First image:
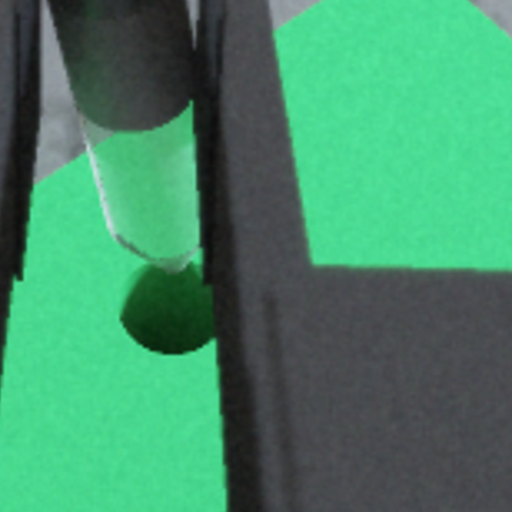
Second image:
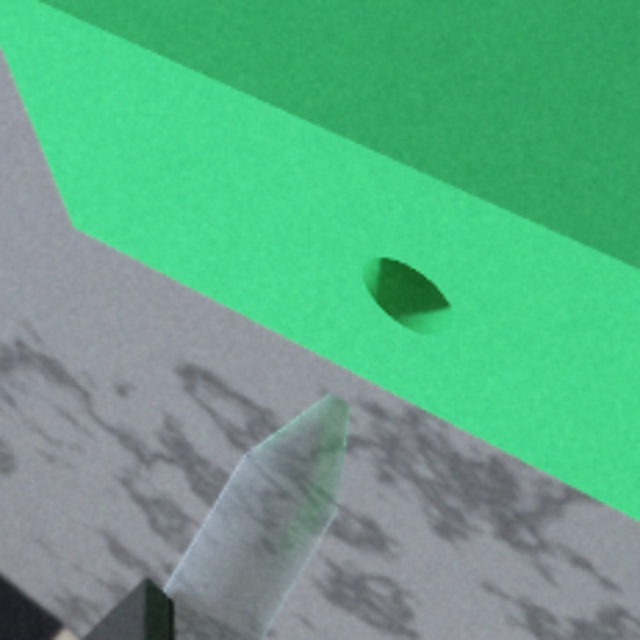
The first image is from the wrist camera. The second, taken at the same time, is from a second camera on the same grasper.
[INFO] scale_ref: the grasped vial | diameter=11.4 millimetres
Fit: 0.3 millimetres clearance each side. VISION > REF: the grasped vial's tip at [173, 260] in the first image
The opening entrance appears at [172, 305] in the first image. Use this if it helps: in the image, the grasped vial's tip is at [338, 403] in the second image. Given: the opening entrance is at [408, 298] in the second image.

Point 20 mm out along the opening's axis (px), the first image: [174, 210]
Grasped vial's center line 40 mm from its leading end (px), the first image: [122, 21]
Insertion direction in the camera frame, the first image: [0.01, 0.63, 0.78]
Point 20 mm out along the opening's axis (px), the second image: [301, 435]
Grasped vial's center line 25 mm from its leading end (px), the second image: [219, 603]
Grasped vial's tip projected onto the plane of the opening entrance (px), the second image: [424, 291]
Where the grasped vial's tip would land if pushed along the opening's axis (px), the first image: [171, 334]

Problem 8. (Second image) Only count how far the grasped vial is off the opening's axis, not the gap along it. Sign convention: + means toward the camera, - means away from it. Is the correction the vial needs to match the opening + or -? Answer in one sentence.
The correction is -.

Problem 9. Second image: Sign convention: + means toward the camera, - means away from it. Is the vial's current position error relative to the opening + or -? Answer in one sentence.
The error is +.

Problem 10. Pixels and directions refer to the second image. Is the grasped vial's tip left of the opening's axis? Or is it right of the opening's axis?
Right

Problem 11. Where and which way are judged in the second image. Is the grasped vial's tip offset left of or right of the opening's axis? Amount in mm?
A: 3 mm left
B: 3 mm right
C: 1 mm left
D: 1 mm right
D

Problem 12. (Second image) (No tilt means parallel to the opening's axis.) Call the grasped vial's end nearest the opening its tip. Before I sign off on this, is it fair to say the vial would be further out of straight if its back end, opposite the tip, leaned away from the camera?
Yes

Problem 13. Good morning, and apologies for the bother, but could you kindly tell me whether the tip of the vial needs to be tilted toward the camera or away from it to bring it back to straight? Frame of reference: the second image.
Away
